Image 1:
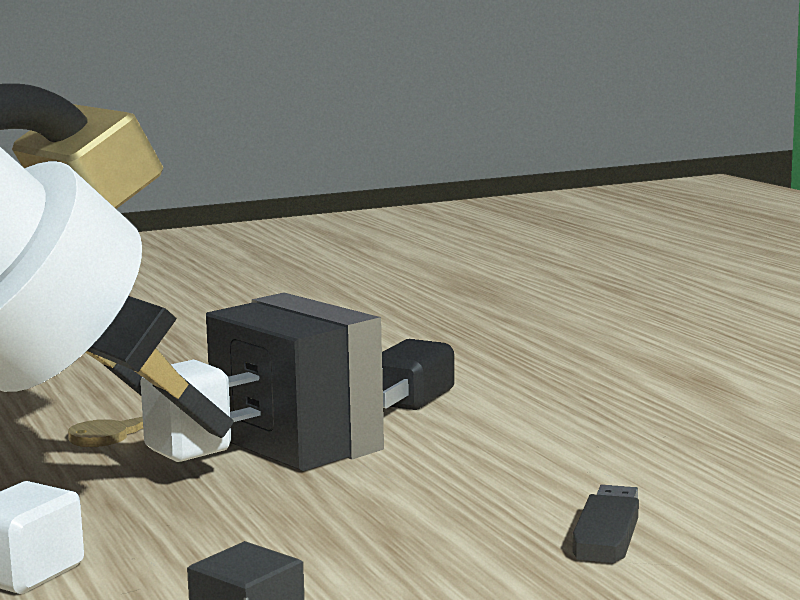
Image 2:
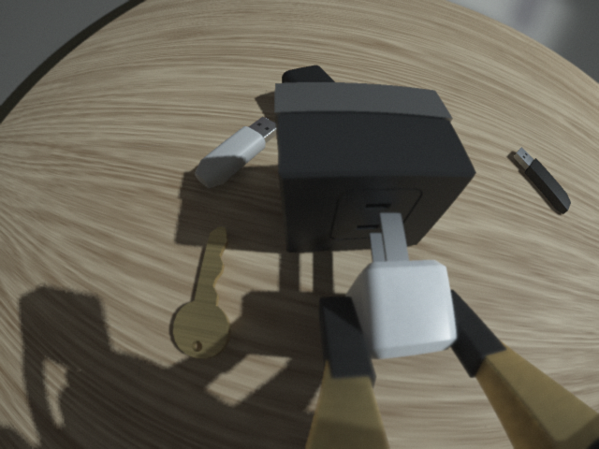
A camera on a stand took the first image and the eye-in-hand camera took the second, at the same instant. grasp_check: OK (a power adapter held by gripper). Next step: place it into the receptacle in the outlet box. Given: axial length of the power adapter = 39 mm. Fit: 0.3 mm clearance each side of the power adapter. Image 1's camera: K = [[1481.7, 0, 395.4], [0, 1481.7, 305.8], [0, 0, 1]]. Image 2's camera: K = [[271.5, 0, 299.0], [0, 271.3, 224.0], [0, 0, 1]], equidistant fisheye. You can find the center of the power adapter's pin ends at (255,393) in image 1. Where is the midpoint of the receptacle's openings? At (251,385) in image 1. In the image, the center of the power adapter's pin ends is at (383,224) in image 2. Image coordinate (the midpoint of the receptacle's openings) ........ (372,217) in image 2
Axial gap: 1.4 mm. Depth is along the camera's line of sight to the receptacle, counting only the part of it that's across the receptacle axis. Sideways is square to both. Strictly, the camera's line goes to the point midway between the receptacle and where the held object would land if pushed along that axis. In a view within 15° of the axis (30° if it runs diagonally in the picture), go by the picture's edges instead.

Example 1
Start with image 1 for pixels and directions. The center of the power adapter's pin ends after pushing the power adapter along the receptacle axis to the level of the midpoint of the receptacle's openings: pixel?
(258,392)
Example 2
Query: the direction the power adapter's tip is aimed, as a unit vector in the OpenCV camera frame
[0.77, -0.16, 0.61]
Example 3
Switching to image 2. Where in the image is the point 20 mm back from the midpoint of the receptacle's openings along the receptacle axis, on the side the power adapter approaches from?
(384,281)
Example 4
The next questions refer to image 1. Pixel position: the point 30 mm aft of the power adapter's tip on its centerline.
(180,411)
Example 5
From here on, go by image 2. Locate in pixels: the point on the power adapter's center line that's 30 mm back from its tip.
(395,322)
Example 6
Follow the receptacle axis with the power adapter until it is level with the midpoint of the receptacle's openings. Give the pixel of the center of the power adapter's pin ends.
(382,220)
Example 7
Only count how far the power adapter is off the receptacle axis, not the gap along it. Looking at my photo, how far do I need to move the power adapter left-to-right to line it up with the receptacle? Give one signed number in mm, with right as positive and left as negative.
-3.0 mm
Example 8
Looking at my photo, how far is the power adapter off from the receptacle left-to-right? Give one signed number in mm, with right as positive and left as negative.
+3.0 mm
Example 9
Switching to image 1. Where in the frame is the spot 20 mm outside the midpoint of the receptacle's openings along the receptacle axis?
(204,397)
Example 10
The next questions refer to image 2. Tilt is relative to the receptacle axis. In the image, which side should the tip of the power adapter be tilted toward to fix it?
Left
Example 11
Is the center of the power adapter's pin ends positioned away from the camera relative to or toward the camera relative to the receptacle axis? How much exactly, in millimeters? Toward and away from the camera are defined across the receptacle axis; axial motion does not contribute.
away, 3.1 mm
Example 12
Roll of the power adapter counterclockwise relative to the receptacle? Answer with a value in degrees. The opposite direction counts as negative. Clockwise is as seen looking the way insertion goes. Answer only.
0.0
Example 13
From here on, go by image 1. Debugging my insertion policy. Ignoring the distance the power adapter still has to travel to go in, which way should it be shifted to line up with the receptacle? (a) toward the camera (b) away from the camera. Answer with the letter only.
b
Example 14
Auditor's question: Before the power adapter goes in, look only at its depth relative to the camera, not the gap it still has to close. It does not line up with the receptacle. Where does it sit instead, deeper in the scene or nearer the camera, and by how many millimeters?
Nearer the camera, 2.9 mm
